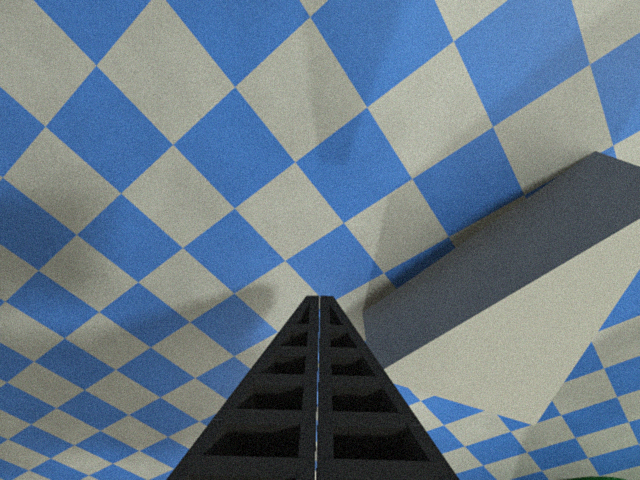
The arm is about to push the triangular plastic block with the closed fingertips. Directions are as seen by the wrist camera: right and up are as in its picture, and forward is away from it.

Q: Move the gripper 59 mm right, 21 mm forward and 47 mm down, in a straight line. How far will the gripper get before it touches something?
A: About 22 mm

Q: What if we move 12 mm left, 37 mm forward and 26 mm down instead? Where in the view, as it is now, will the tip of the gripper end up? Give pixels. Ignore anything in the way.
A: (290, 349)

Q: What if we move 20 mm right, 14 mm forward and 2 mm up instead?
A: (377, 293)
